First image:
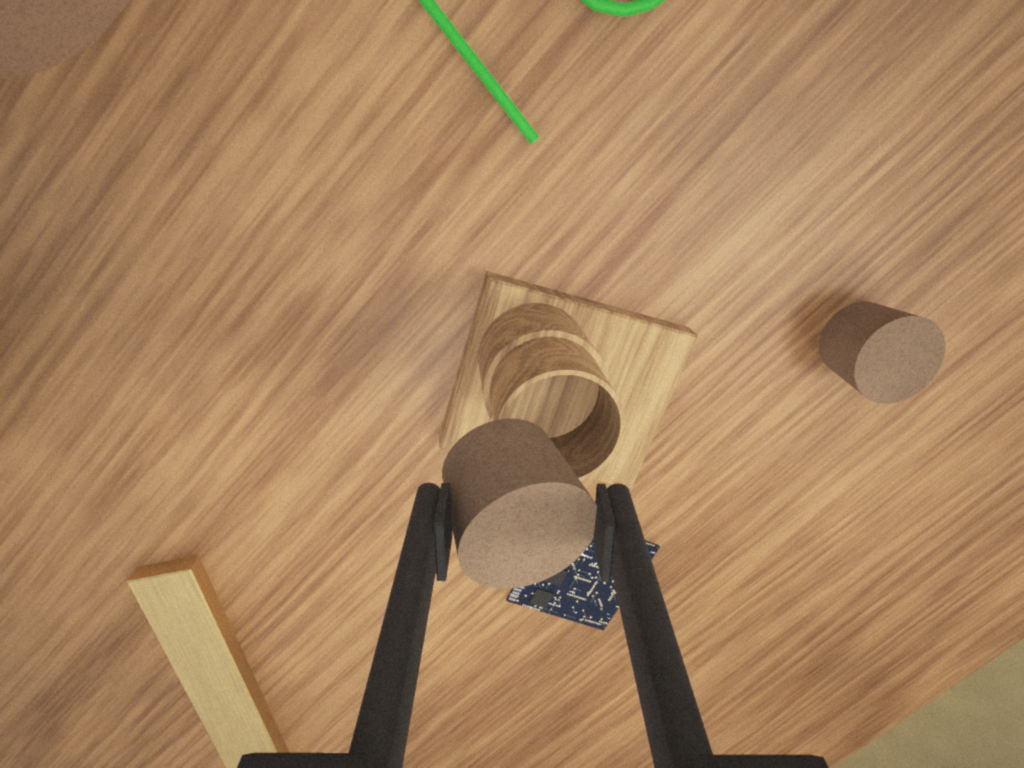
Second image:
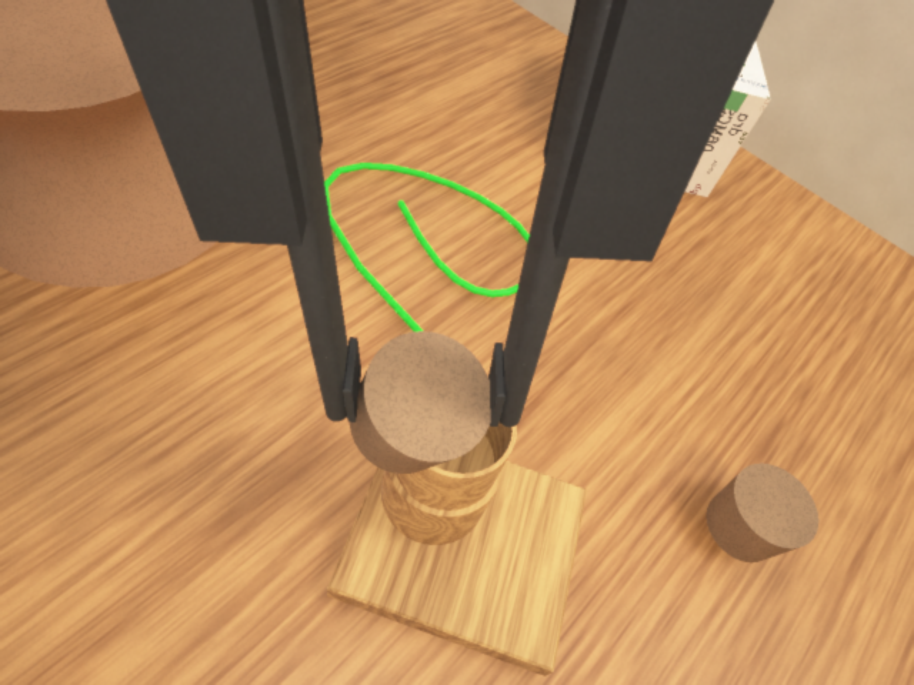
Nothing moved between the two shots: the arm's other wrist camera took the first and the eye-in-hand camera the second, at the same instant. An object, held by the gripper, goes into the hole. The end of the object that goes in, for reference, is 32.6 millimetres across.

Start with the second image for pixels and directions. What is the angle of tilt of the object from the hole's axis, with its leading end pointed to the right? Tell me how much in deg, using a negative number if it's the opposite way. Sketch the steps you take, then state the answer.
Leading end at [401, 421]
20 mm back along its center line: [423, 401]
If it were straight, that would be at [408, 385]
The difference has a component of 18.3 px to the right
At about 3.8 px/mm, that's 18.3 / 3.8 = 4.8 mm
Its tail end leans asin(4.8 / 20) = 14° that way, so its leading end points to the left
Answer: -14
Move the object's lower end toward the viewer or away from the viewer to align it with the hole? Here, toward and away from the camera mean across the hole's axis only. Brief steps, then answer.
The second image: leading end at [401, 421], hole at [459, 422]
The first image: leading end at [498, 464], hole at [561, 430]
Let g be the gap along the axis, d the offset away from the second image's camera, and s the offset to the right in the second image
s ≈ -16.7 mm
In the second image it looks -5.4 mm out along the axis: 0.49 g + 0.87 d + 0.08 s = -5.4
In the first image it looks 2.6 mm out along the axis: 0.5 g - 0.73 d + 0.47 s = 2.6
Solving: g = 7.7 mm, d = -9.0 mm
Answer: away
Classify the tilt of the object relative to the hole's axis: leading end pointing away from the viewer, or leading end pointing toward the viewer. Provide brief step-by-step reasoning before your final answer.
Leading end at [401, 421]
20 mm back along its center line: [423, 401]
If it were straight, that would be at [408, 385]
The difference has a component of 9.2 px toward the viewer
At about 3.29 px/mm, that's 9.2 / 3.29 = 2.8 mm
Its tail end leans asin(2.8 / 20) = 8° that way, so its leading end points away from the viewer
Answer: away
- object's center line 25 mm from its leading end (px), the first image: [528, 534]
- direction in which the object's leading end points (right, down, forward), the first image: [-0.30, -0.55, 0.78]
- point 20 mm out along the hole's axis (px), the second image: [471, 389]
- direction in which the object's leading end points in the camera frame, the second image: [-0.36, 0.37, 0.86]
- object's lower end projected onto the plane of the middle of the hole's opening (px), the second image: [399, 433]
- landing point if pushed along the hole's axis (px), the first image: [496, 450]
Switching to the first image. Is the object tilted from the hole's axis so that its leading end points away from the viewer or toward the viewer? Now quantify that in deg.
toward, 14°
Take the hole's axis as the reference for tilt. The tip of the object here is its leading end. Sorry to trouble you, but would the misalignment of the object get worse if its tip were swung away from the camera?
No
